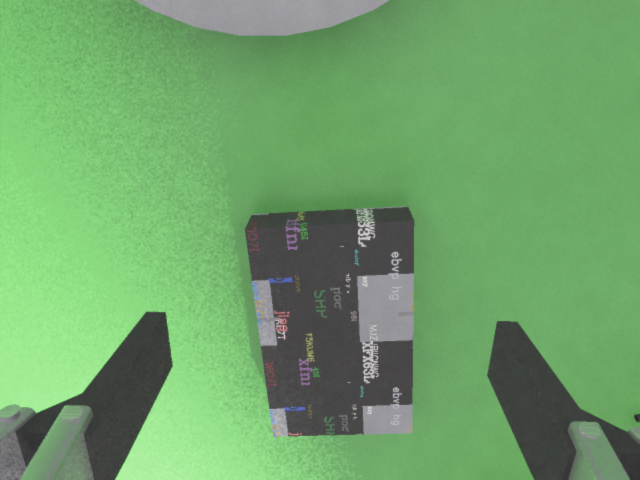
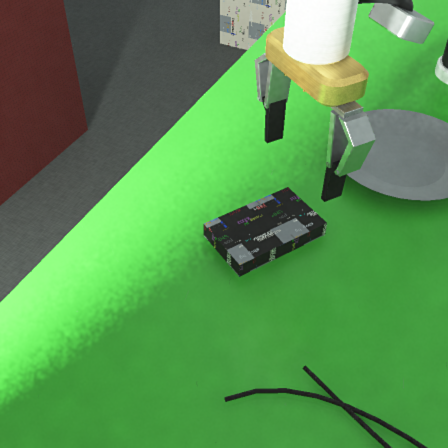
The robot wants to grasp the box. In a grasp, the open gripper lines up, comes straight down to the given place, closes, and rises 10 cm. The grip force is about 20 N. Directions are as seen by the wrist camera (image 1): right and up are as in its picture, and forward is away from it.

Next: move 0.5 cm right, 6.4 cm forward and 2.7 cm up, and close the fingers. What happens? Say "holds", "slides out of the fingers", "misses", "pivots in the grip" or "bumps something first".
holds

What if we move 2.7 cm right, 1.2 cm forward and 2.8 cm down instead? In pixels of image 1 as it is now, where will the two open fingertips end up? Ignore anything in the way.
[252, 408] and [554, 418]

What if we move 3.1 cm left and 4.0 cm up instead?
[80, 223] and [401, 231]

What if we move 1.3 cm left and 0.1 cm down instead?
[131, 343] and [453, 352]
